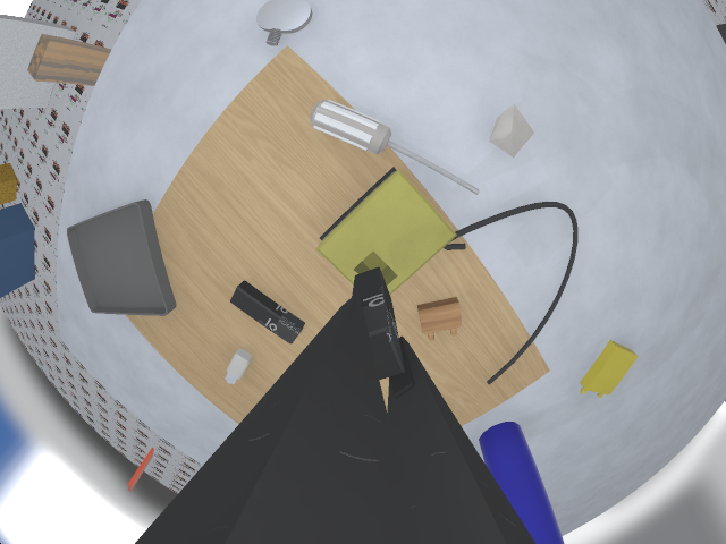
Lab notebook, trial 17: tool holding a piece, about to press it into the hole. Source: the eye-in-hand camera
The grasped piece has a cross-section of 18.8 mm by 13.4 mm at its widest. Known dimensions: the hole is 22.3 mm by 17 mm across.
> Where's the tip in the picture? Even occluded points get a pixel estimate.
(373, 286)

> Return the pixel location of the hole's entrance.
(375, 272)

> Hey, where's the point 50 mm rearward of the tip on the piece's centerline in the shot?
(375, 334)

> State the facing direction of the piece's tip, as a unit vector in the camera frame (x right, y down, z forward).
[0.00, -0.30, 0.95]

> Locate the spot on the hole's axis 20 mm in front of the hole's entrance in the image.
(376, 283)

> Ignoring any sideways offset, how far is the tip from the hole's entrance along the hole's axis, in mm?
27.8 mm

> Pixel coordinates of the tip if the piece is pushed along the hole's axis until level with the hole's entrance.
(372, 270)

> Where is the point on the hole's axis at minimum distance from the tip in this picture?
(377, 288)

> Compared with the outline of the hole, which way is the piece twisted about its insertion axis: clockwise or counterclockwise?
It's twisted clockwise.

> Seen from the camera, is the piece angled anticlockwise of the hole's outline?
No

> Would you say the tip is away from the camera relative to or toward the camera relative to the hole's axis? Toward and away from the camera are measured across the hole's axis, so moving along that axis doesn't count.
toward

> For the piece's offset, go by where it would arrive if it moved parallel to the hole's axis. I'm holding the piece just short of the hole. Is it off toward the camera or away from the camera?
It's off toward the camera.

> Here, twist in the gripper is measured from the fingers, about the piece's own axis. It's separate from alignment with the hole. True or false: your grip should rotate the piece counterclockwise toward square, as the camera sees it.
True

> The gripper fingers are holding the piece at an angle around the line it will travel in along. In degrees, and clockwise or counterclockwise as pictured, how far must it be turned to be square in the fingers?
23 degrees, counterclockwise

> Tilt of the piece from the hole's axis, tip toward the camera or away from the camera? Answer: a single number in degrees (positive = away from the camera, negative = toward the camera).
0
